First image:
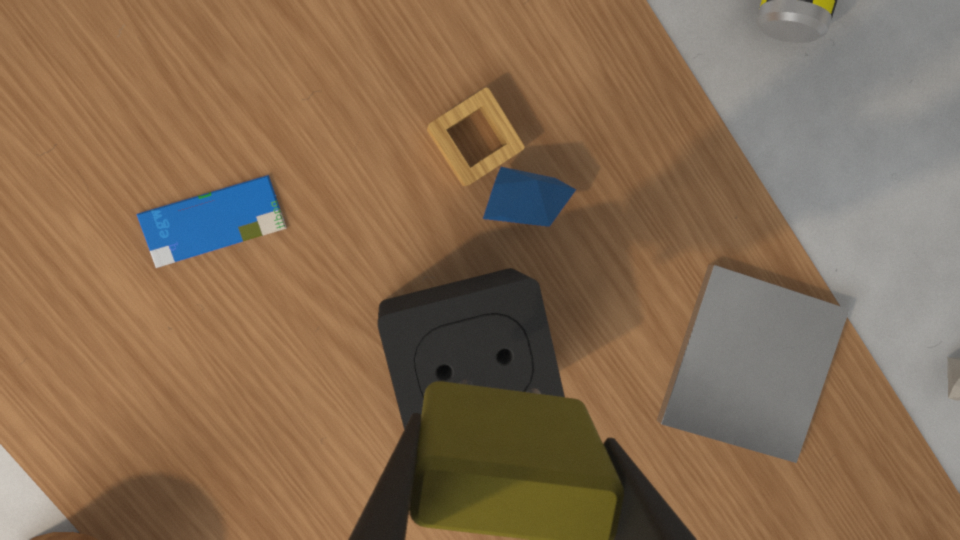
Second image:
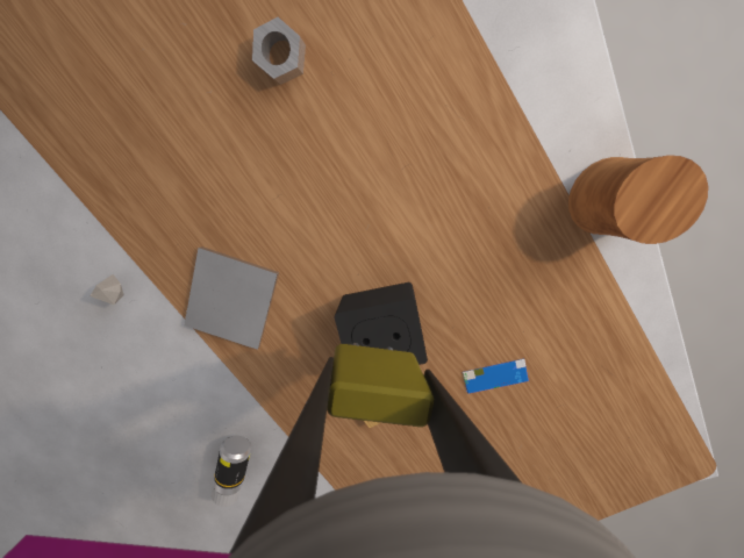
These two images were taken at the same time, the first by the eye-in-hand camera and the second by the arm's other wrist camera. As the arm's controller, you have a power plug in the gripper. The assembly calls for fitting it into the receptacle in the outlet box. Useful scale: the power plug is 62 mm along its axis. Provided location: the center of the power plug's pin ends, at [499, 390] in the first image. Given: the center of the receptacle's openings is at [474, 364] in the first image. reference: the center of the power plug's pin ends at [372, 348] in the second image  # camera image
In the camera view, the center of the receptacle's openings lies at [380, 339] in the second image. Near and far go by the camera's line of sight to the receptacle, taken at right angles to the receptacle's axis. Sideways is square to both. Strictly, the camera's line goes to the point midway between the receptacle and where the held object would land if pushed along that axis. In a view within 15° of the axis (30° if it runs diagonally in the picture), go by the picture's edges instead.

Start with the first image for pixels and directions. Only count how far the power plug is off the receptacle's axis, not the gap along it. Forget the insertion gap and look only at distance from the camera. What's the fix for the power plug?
Move it toward the camera.
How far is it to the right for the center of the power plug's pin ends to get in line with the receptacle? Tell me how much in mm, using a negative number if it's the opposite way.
-2.4
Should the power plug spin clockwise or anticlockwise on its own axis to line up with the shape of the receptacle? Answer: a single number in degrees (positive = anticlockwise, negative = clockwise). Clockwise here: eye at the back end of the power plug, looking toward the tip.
21
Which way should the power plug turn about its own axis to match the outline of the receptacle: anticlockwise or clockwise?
Anticlockwise
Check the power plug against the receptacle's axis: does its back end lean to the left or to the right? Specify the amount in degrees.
8° left
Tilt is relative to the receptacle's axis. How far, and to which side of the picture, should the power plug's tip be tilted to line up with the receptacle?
8° to the left
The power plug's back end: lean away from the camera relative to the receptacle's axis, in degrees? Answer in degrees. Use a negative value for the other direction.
2
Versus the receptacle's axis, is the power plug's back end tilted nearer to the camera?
No
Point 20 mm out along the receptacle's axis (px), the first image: [483, 381]
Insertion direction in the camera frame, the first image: [-0.13, -0.09, 0.99]
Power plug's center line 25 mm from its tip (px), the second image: [374, 367]
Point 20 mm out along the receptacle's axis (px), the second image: [380, 355]
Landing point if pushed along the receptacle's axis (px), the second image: [373, 334]
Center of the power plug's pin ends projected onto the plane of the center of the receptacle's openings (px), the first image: [489, 374]
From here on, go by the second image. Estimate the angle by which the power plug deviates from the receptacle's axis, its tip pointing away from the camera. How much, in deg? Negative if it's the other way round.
6
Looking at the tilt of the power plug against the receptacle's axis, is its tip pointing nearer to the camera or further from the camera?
Further
